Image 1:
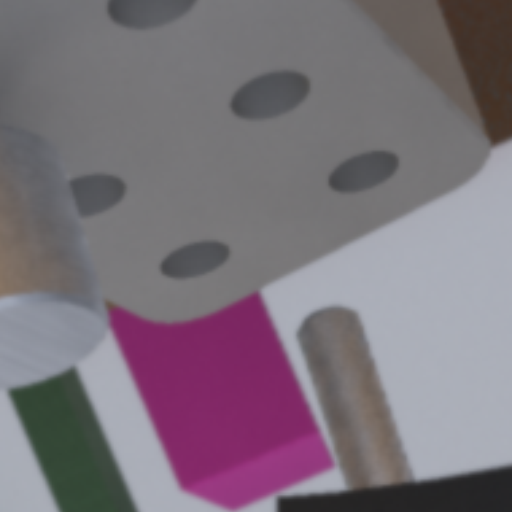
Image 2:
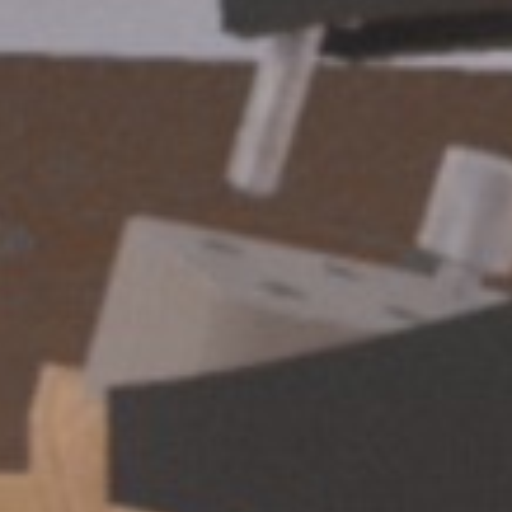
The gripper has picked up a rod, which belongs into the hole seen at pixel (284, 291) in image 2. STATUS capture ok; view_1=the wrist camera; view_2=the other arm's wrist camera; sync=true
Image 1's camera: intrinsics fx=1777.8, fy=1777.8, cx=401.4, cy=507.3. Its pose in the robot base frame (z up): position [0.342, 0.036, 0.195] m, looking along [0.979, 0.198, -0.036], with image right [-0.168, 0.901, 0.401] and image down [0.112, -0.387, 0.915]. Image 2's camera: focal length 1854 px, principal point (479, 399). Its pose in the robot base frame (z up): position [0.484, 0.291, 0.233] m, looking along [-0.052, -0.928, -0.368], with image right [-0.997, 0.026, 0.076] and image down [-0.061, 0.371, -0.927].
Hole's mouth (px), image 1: (363, 172)
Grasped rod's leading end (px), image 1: (325, 317)
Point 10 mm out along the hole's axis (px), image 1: (397, 268)
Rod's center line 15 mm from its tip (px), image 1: (374, 464)
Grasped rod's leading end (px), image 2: (248, 191)
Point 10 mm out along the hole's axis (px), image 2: (308, 213)
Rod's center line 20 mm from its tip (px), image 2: (296, 34)
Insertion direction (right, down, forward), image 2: [-0.31, 0.93, 0.21]
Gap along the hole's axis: 9.4 mm
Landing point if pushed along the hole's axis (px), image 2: (227, 263)
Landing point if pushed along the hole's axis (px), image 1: (296, 229)
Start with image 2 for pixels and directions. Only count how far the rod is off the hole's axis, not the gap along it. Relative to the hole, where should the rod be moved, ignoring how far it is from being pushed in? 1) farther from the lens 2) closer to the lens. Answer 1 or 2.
2
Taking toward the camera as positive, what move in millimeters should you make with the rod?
6.2 mm
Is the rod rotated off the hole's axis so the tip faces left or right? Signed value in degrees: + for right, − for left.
0
